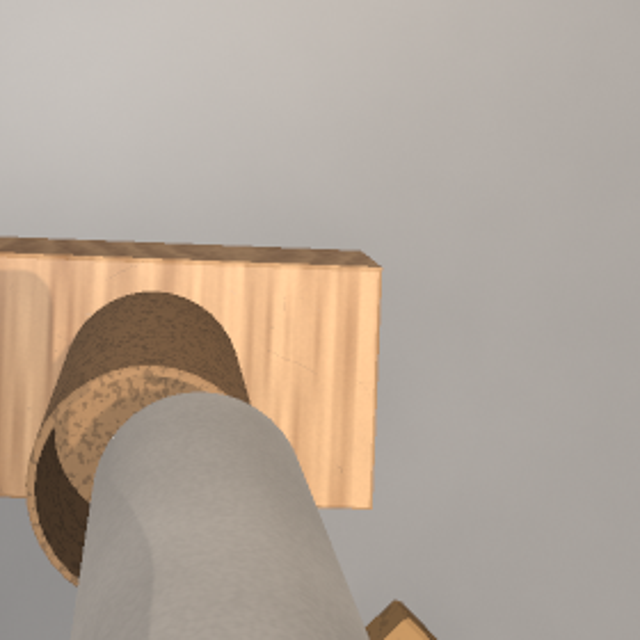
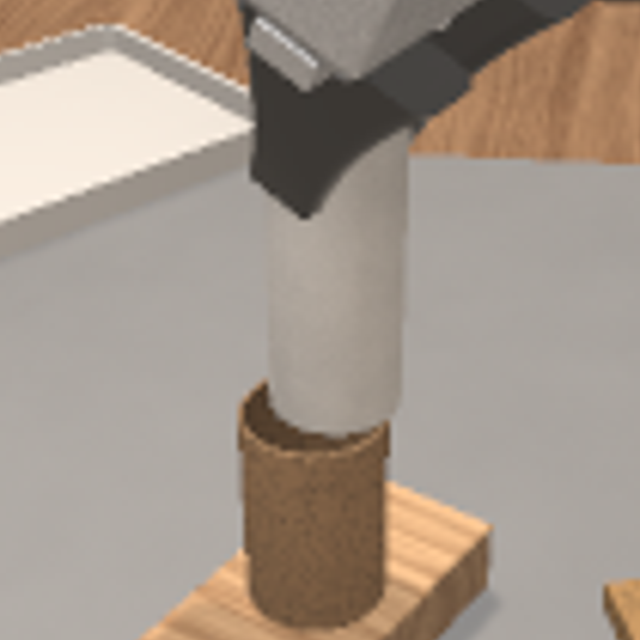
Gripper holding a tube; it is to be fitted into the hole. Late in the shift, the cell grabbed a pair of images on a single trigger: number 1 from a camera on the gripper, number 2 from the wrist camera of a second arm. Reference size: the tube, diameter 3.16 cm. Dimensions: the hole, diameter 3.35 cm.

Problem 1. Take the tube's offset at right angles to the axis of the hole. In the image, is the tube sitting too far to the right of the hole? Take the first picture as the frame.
Yes

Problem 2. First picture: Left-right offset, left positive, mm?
-8 mm

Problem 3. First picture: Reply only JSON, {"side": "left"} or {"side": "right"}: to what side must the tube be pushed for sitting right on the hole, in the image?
{"side": "left"}

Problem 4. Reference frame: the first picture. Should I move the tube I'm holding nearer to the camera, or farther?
I should move it nearer.
